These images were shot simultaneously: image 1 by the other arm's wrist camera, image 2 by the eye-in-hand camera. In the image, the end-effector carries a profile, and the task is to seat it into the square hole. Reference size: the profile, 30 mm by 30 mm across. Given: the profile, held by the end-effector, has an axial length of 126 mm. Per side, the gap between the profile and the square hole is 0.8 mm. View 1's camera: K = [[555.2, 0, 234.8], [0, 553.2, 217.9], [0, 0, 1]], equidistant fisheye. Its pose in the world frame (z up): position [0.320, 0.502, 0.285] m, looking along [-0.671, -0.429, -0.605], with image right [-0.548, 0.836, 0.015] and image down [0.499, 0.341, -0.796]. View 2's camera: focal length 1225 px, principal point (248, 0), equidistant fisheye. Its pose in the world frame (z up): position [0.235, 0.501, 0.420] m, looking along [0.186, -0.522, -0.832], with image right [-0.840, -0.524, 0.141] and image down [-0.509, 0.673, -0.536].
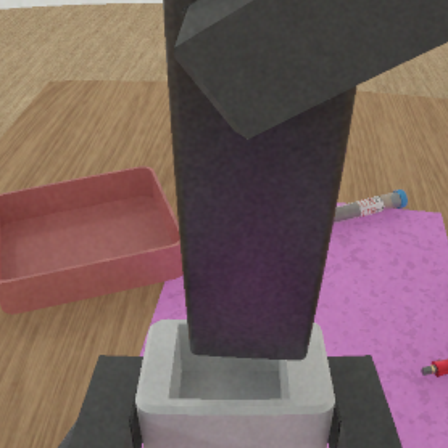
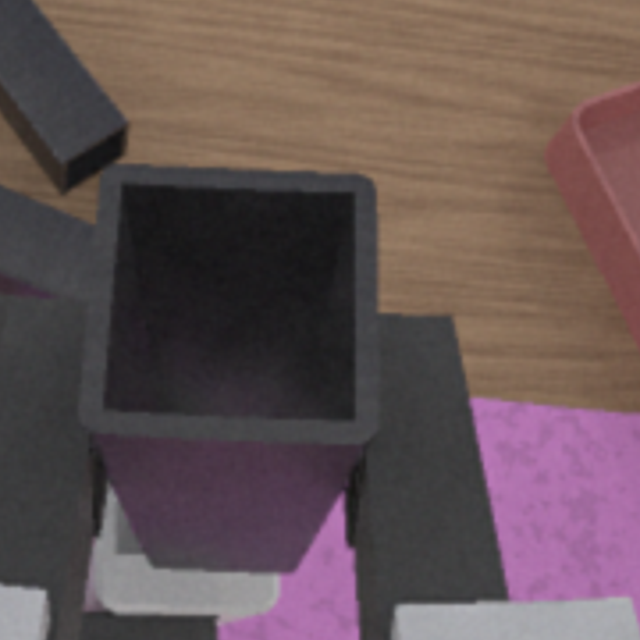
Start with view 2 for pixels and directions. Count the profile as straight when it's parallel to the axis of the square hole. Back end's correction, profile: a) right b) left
a

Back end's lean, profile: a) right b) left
b

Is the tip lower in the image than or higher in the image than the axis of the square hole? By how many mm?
6 mm lower

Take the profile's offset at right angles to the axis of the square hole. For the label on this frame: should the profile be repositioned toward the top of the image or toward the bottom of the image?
Top

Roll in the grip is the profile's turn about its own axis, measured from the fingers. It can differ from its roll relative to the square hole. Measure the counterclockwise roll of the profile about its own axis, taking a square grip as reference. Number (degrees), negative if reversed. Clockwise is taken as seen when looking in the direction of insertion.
0

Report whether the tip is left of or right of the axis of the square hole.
Right

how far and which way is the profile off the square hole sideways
3 mm right

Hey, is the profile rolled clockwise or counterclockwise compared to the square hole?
Clockwise

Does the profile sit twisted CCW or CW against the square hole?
It sits twisted 3° CW.
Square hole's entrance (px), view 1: (229, 359)
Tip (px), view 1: (250, 311)
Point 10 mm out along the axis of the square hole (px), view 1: (229, 331)
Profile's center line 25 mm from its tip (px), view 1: (253, 247)
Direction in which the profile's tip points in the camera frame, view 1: [-0.01, 0.72, 0.69]
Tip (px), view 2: (225, 499)
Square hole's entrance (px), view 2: (190, 484)
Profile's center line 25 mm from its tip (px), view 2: (226, 476)
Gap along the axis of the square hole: 14 mm
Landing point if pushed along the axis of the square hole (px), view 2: (205, 510)
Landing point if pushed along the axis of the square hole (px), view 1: (249, 351)
